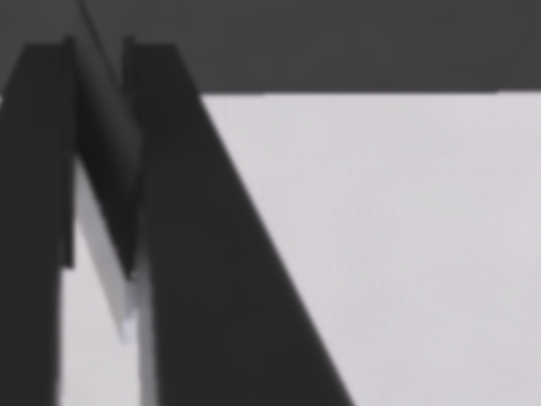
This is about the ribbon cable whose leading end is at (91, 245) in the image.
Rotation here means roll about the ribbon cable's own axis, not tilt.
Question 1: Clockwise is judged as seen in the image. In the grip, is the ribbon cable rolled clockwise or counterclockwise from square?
Counterclockwise
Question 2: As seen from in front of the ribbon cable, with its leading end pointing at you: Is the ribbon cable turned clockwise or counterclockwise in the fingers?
Clockwise
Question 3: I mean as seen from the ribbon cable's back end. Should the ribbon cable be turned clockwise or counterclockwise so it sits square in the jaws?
Clockwise
